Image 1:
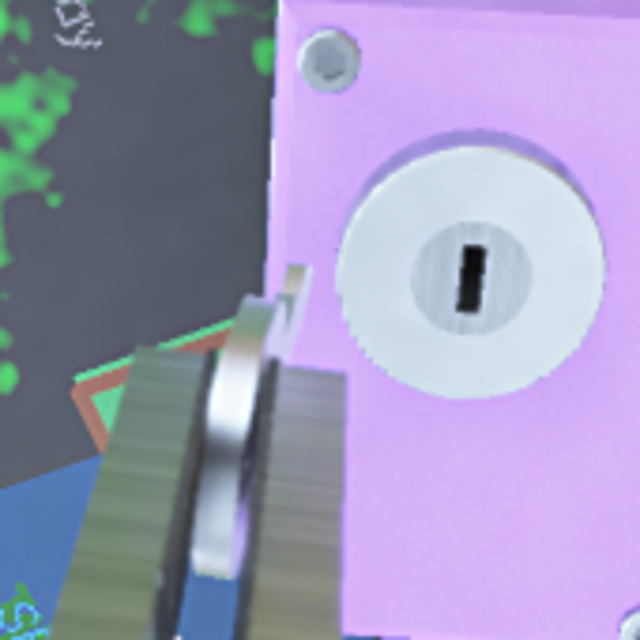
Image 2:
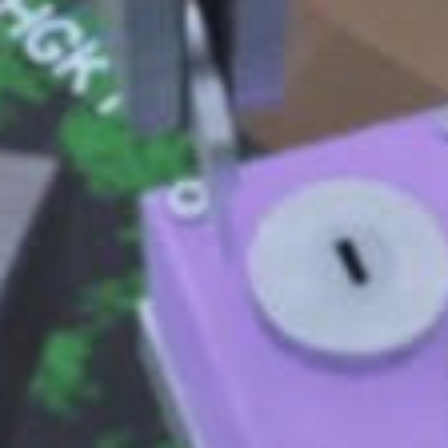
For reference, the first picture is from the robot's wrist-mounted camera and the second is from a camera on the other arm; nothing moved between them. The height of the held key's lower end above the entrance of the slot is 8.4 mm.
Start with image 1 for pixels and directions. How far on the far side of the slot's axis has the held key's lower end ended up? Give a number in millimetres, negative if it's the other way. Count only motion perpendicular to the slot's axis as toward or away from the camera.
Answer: -4.7
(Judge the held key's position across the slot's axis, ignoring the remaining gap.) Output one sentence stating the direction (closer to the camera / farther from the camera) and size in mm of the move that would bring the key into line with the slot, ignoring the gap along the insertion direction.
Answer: Move it 4.7 mm farther from the camera.
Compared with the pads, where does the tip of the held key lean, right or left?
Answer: right
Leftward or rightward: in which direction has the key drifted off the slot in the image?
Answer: Leftward
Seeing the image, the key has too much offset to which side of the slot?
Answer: The left
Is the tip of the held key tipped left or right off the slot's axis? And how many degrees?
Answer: 6° right
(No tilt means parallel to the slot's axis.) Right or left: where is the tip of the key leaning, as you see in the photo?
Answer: right
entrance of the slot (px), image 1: [471, 279]
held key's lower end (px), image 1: [301, 274]
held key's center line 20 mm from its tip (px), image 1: [270, 356]
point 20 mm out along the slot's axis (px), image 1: [482, 353]
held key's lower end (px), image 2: [224, 251]
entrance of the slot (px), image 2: [352, 262]
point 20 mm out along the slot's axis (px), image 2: [364, 178]
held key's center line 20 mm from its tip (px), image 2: [211, 171]
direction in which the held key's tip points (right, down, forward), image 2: [0.04, 0.44, 0.90]
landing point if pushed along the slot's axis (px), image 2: [223, 284]
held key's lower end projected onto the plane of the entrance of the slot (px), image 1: [304, 246]
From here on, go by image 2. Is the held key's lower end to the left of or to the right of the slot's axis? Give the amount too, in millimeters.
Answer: 17.9 mm left
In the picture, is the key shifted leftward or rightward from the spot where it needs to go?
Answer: It's shifted leftward.
